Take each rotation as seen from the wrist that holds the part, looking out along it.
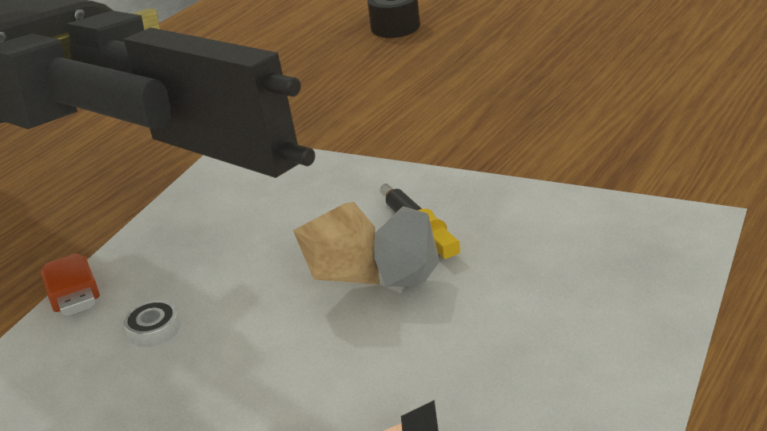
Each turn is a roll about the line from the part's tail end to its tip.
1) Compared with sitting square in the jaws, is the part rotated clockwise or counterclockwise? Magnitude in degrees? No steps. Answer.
clockwise, 5°

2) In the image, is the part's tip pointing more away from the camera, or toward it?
toward
